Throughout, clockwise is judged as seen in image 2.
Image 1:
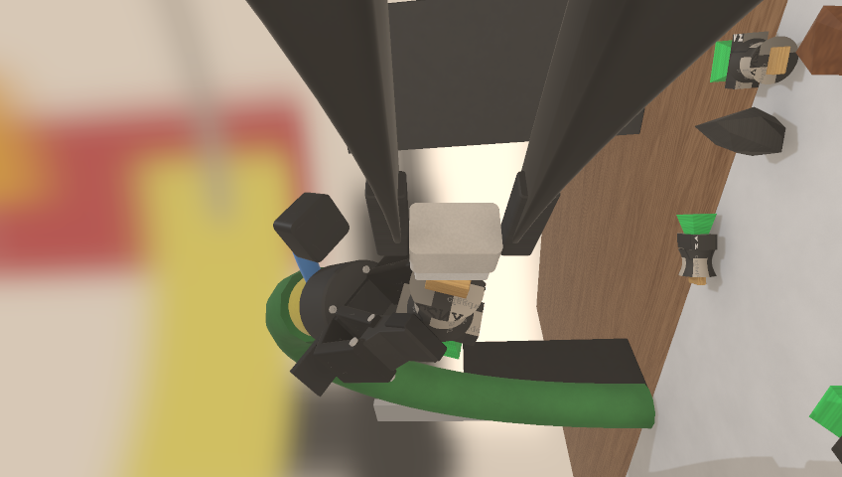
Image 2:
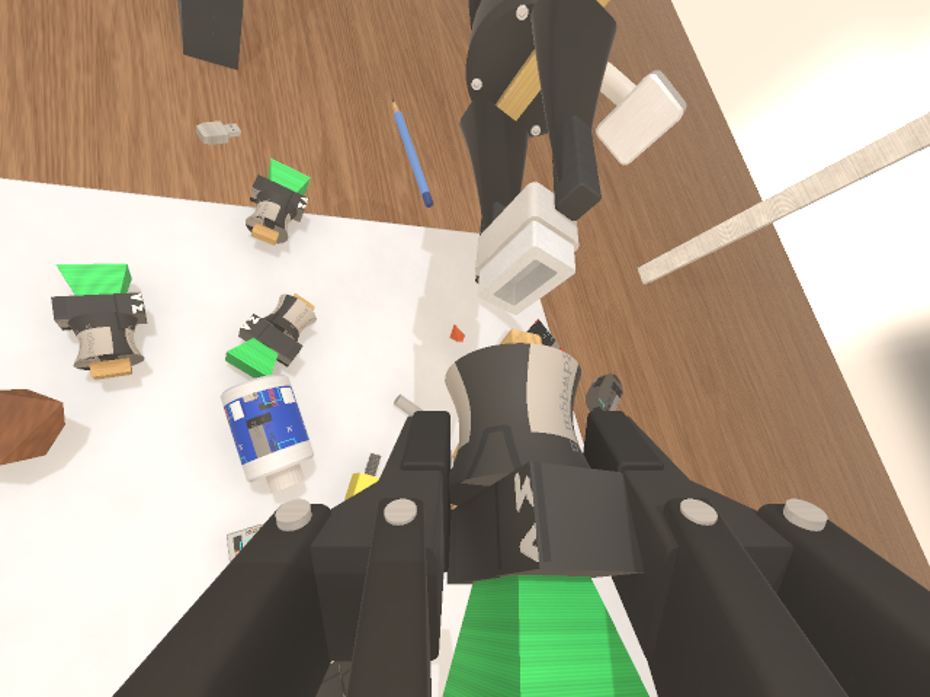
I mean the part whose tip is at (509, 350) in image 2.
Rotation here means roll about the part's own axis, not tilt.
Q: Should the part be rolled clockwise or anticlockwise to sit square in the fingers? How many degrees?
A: 20° anticlockwise
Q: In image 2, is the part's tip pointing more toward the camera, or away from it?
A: Away
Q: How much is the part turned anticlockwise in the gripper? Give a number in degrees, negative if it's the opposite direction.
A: -20
